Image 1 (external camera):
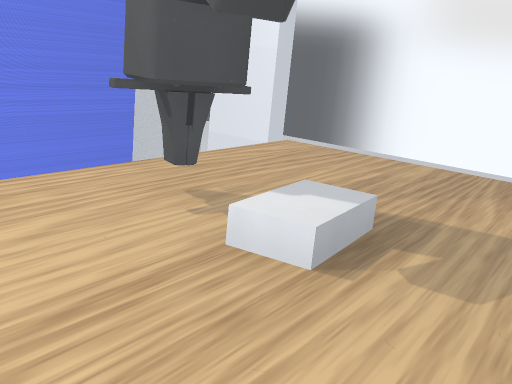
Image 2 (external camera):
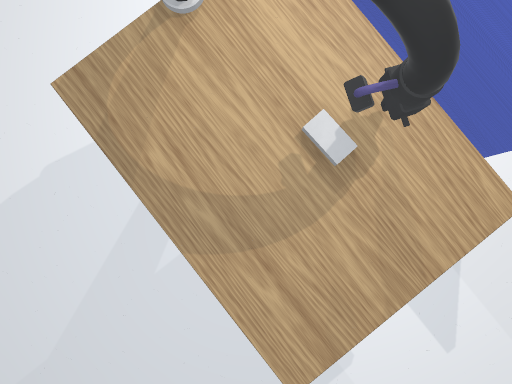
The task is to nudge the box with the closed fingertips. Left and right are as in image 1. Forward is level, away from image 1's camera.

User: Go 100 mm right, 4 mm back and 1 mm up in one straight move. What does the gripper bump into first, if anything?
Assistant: Nothing
